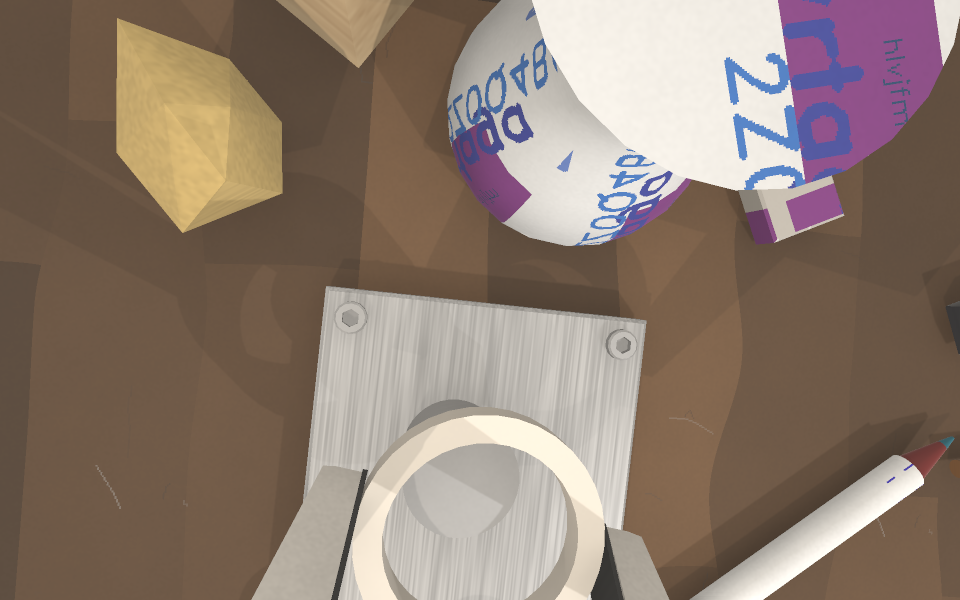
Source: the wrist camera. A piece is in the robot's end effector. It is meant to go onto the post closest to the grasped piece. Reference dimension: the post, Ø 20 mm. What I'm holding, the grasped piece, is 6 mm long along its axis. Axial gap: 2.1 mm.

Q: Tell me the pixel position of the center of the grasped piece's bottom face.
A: (476, 525)

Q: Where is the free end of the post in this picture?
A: (461, 480)

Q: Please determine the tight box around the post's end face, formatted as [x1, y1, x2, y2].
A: [402, 422, 519, 537]

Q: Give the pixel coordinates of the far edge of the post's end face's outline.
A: (478, 534)

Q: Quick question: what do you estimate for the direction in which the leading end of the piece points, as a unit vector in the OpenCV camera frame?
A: [-0.13, -0.03, 0.99]

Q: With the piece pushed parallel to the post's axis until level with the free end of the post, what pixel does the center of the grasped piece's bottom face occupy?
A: (475, 520)

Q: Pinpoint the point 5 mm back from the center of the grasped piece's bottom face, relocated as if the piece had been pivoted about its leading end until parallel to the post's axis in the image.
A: (480, 538)

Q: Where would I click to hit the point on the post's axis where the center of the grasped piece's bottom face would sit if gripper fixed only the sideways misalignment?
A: (463, 484)

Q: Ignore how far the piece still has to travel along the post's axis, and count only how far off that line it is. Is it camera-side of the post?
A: No.

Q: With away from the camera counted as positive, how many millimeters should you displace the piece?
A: -7.4 mm
